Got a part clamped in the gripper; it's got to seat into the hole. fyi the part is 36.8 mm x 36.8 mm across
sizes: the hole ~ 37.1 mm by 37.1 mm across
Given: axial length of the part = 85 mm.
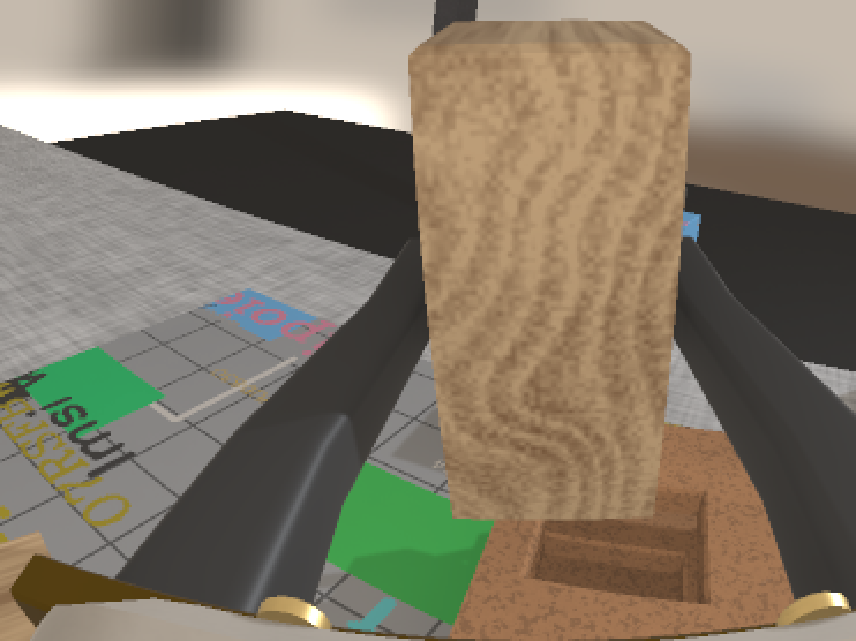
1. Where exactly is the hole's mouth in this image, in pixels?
(623, 532)
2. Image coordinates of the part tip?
(552, 459)
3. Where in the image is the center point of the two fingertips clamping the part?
(550, 260)
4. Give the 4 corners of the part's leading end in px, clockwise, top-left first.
(476, 408), (627, 407), (645, 517), (460, 518)
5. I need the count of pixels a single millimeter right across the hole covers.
4.4
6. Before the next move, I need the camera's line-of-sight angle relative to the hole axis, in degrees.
48
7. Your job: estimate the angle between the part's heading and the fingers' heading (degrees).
90
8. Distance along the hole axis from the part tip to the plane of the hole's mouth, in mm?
20.3 mm
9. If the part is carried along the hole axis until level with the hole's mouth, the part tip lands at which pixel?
(542, 528)
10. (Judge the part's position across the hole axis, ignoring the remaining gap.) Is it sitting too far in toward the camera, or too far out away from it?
Too far in toward the camera
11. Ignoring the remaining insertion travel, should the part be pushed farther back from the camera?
Yes.
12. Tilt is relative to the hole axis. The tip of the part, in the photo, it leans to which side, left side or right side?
right
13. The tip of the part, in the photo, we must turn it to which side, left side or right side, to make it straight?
left
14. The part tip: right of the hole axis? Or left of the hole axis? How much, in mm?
17.8 mm left
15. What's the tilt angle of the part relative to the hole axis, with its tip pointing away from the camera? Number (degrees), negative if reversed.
7
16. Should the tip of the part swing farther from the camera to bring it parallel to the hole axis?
No
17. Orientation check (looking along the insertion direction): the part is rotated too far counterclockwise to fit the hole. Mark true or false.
True
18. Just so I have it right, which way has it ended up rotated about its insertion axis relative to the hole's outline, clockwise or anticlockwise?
Anticlockwise
